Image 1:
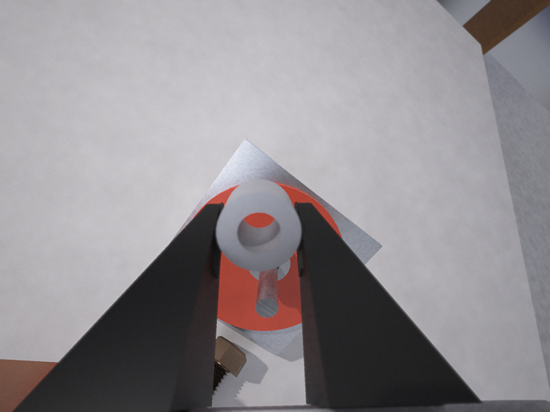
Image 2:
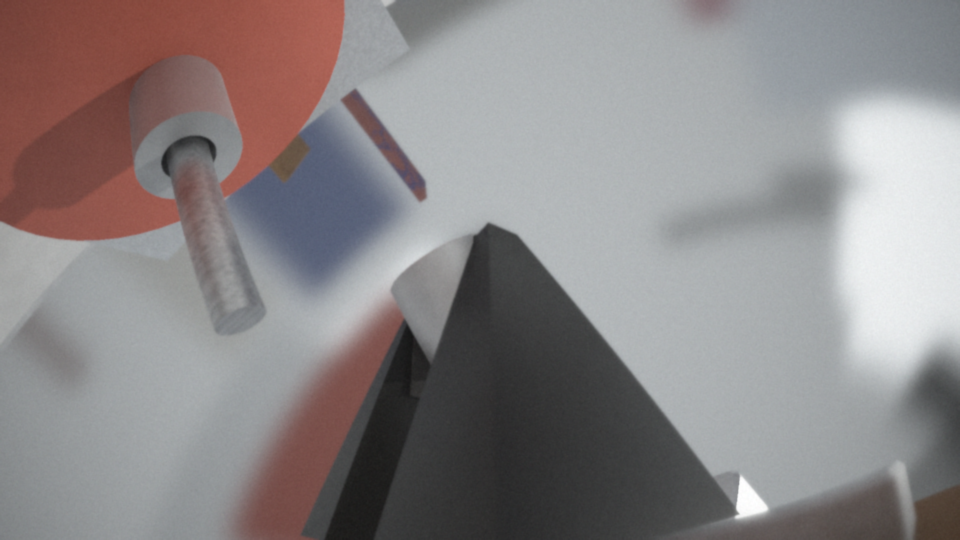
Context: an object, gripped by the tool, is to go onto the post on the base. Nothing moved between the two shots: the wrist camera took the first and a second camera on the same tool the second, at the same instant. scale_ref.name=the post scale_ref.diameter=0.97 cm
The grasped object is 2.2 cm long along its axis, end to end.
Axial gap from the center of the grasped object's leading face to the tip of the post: 2.0 mm
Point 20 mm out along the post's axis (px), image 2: (291, 431)
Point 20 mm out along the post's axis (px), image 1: (265, 345)
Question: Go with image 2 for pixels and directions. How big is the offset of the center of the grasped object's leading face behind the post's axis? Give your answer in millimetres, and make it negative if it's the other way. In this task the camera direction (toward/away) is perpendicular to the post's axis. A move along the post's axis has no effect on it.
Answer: 19.8
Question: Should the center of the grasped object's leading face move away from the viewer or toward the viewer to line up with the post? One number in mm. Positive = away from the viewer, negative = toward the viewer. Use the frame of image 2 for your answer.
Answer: -19.8
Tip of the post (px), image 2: (240, 321)
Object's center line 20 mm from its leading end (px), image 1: (259, 231)
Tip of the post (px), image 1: (266, 308)
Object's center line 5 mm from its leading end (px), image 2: (452, 283)
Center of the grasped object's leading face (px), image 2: (440, 264)
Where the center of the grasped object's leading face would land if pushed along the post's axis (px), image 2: (436, 256)
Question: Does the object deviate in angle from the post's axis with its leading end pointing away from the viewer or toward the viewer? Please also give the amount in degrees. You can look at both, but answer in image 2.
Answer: Toward, 3 deg
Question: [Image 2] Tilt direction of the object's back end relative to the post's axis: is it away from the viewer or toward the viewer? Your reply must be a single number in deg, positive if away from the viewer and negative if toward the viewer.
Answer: 3
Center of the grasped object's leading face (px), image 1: (259, 211)
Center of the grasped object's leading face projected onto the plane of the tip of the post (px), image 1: (259, 210)
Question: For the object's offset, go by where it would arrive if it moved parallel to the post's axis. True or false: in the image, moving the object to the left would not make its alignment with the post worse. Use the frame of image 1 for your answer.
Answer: False
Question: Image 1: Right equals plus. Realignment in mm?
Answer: 6.2 mm
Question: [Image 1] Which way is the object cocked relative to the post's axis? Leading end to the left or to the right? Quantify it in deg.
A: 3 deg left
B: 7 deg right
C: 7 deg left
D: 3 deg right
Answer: A
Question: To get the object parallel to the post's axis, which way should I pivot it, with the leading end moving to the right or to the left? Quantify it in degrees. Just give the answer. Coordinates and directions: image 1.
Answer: Right, 3 deg
